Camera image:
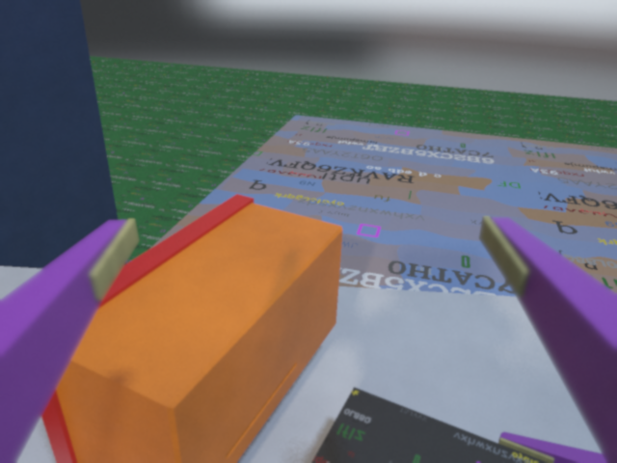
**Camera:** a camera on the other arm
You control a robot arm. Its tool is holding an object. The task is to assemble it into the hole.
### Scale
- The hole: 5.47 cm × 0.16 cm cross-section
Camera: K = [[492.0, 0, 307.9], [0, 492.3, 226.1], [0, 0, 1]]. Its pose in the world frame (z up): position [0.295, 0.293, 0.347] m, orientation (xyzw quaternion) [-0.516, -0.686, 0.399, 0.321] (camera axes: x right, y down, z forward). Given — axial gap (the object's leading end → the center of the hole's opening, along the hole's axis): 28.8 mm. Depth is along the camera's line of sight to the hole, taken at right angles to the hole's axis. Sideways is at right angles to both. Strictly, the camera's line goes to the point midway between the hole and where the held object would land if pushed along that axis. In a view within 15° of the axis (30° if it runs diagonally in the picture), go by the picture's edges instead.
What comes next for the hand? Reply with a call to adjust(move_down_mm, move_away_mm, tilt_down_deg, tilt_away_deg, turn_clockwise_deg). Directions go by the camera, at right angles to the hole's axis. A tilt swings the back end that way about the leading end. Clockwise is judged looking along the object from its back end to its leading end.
adjust(-0.1, 0.2, 0, 0, 0)

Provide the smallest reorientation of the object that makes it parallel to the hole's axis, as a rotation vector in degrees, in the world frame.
[0, 0, 0]

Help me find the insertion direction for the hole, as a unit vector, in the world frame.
[-0.20, -0.98, 0.00]

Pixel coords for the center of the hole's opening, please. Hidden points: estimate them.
[265, 405]

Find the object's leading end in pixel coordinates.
[327, 433]

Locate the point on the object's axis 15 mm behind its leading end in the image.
[363, 449]

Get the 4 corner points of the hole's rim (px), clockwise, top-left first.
[295, 363], [295, 366], [227, 457], [227, 454]

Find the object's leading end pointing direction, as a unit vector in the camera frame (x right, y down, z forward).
[-0.89, -0.24, 0.38]

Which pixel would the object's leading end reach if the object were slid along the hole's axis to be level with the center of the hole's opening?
[264, 405]
